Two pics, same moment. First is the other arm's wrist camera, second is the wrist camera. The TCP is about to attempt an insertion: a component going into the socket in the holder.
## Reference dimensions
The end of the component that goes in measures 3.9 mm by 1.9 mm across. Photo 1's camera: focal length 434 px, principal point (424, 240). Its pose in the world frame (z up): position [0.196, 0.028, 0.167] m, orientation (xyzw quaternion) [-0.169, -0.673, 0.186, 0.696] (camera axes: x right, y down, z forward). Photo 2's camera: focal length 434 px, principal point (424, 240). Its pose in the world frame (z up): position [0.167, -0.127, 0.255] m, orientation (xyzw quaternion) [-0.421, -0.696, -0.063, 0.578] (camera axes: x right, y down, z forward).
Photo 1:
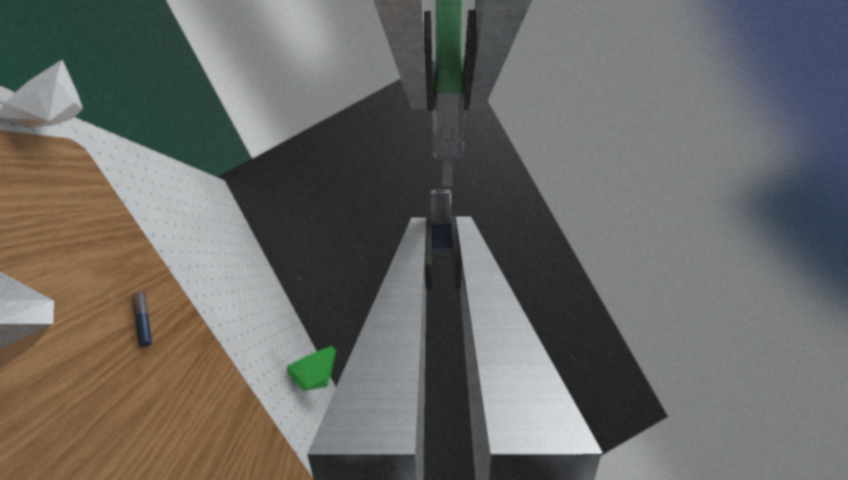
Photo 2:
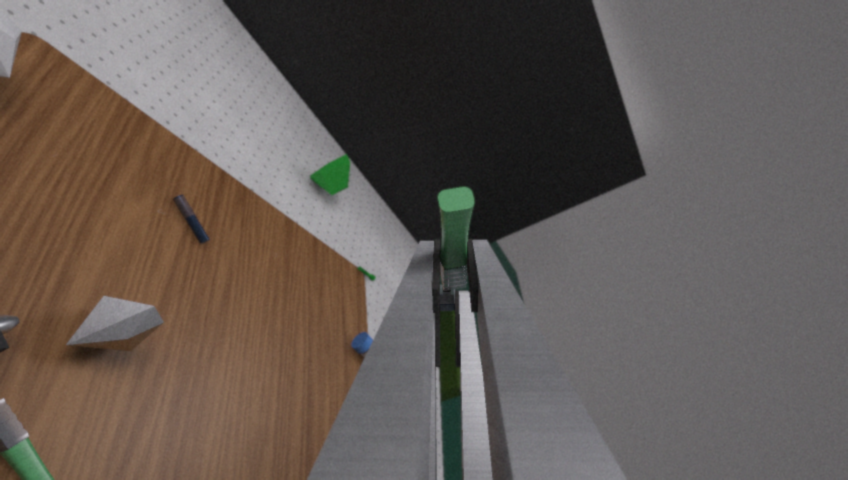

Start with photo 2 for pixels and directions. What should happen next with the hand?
Twist the component 9° clockwise, as seen from its tail end. Shift the component 2.7 mm left. Then slide it straight in.
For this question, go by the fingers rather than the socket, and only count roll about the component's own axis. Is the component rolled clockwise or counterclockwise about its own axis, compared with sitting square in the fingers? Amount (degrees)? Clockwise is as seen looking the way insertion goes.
Hard to tell from this view: probably between 10° clockwise and 21° counterclockwise. I'd look again from closer, or from another side.
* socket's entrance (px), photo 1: (440, 191)
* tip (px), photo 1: (447, 185)
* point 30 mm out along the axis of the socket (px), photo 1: (439, 111)
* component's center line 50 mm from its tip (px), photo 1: (448, 44)
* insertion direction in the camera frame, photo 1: [0.03, 0.95, 0.32]
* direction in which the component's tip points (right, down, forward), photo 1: [0.01, 0.94, 0.35]
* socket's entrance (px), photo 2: (446, 289)
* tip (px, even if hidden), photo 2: (452, 287)
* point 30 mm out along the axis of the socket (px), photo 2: (446, 263)
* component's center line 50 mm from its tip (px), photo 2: (454, 240)
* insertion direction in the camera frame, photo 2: [0.06, 0.47, 0.88]
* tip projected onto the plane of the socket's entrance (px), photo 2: (452, 289)
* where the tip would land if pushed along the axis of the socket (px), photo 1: (447, 191)
